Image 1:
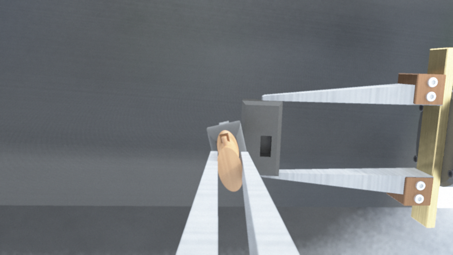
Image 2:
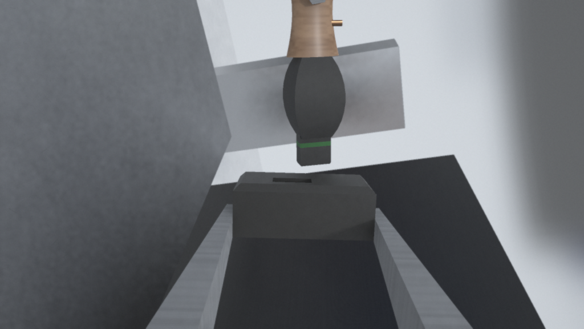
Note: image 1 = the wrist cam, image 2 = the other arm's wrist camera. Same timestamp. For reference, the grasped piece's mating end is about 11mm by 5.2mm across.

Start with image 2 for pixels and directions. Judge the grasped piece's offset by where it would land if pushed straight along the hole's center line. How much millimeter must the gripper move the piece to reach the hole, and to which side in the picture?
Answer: 6.9 mm to the left
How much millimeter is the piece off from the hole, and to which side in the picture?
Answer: 6.9 mm to the right
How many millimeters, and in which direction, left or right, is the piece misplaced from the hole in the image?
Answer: 6.9 mm, right
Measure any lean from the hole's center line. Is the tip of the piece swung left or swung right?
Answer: It's swung right.
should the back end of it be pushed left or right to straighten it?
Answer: right
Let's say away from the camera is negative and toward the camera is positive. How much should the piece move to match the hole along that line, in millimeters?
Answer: +22.5 mm
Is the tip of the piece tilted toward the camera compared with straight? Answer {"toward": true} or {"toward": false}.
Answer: {"toward": false}
